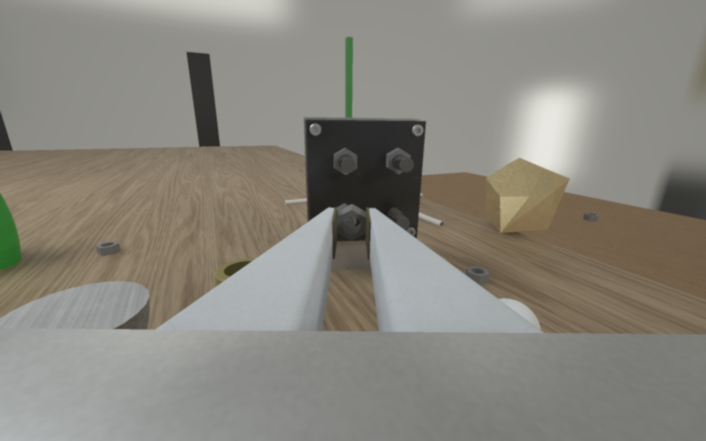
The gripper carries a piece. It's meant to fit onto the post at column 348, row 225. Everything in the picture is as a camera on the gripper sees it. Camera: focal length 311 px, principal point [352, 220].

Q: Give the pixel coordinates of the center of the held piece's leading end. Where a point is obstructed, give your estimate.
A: [351, 218]
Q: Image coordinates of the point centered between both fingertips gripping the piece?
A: [351, 224]
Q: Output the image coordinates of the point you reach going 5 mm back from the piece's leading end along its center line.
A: [351, 223]
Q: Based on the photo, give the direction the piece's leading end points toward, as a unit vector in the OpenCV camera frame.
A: [0.04, -0.42, 0.91]
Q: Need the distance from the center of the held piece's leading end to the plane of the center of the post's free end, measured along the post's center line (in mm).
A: 28.7 mm
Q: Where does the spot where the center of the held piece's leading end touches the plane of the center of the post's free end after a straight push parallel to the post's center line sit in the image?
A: [345, 203]
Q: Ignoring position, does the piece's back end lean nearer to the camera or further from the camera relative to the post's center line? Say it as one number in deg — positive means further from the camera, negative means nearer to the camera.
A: 4.1
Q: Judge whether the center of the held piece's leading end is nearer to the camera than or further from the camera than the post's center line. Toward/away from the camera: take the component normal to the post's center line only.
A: nearer
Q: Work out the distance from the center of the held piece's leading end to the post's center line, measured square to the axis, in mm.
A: 13.2 mm
